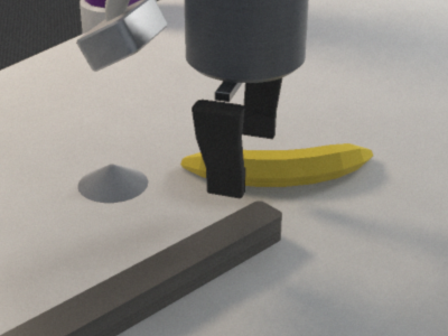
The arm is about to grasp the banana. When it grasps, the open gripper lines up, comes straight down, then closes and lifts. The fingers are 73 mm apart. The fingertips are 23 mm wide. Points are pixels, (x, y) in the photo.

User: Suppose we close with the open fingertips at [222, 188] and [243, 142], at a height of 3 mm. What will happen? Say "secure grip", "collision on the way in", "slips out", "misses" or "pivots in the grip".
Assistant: secure grip
